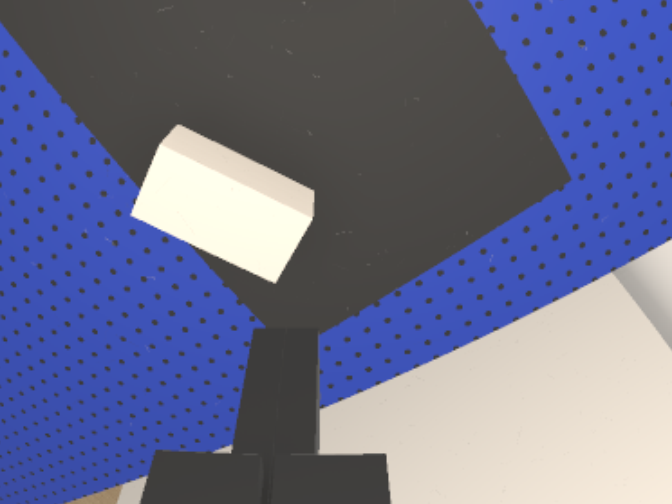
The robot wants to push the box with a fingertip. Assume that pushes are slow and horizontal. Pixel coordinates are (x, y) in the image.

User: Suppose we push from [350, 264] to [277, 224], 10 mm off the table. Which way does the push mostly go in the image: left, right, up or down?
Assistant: left

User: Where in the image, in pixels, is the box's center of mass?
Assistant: [225, 202]

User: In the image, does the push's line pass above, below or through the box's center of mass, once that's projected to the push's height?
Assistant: Through it

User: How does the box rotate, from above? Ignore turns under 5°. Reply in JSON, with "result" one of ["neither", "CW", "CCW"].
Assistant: {"result": "neither"}
